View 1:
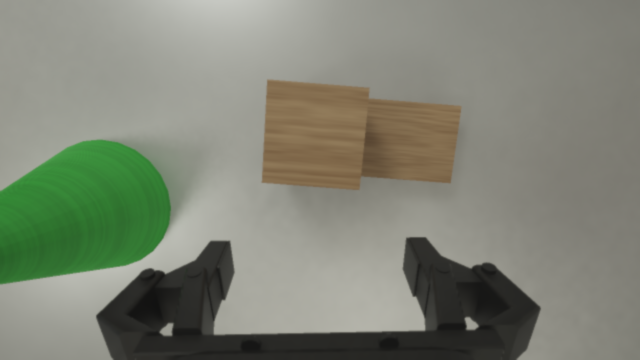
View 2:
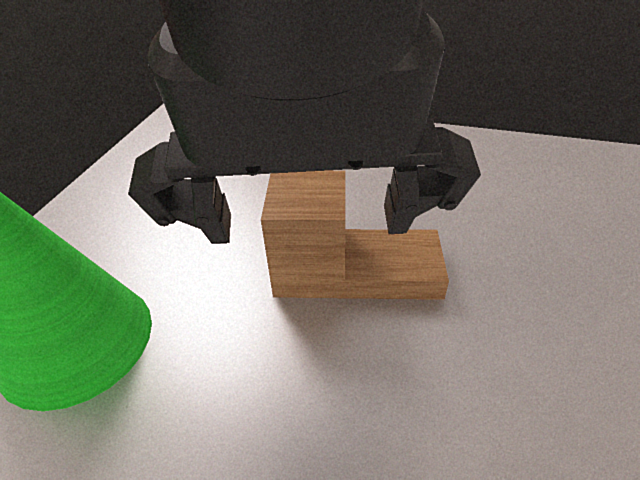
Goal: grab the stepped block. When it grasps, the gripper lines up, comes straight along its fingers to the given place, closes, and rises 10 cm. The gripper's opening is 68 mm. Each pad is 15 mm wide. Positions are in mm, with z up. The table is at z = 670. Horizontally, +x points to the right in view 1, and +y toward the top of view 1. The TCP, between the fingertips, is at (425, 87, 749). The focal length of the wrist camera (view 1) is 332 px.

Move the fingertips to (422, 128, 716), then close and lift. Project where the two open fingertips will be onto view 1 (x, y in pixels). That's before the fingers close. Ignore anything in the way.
(240, 147) and (383, 145)

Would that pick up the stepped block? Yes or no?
Yes
